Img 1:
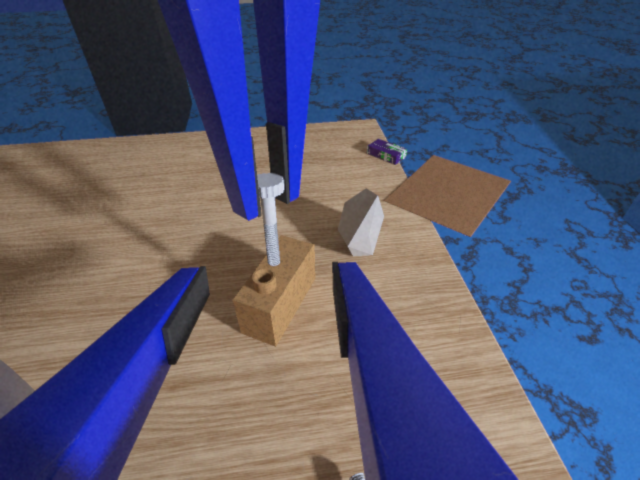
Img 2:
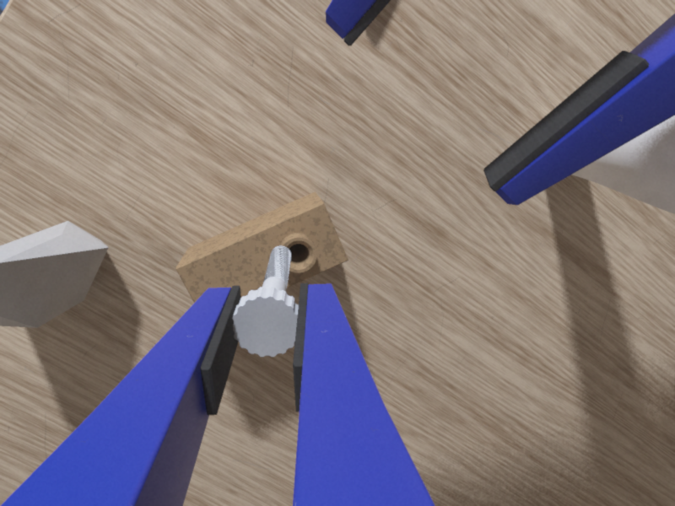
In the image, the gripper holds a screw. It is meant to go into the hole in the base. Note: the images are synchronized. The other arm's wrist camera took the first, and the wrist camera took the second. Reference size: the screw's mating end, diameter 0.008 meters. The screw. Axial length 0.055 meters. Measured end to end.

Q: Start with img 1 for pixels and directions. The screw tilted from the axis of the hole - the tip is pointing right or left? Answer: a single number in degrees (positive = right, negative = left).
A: -1
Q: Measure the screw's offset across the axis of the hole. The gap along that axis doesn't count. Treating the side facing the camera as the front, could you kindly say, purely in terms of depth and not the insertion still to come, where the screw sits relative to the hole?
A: Behind it
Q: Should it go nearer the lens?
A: Yes
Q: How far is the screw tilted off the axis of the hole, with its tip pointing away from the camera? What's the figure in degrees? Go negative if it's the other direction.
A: -9
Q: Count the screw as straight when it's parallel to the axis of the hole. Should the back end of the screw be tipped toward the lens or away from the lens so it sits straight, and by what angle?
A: Toward the lens, 9°
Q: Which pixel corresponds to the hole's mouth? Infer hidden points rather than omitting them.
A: x=263, y=275
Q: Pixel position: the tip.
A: x=273, y=262
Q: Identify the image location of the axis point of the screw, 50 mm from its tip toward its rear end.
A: x=266, y=188
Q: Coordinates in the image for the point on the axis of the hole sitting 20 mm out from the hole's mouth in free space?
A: x=260, y=253
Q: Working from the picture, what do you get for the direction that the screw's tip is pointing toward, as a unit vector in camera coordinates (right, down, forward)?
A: [0.02, 0.84, 0.55]
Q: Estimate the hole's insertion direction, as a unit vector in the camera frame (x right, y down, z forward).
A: [0.01, 0.74, 0.68]
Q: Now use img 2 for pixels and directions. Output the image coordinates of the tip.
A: x=281, y=255
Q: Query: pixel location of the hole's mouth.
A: x=298, y=255
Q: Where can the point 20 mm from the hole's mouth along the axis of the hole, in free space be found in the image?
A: x=302, y=268
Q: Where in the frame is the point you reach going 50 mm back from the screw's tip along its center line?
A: x=268, y=318
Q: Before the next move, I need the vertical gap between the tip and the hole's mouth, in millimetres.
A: 9 mm
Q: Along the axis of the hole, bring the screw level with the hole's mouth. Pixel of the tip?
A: x=280, y=249
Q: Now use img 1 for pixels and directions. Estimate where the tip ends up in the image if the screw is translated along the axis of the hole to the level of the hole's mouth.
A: x=275, y=271
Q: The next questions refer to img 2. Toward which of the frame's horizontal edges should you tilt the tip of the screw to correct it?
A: Toward the bottom edge
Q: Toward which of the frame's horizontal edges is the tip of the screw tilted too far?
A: Toward the top edge
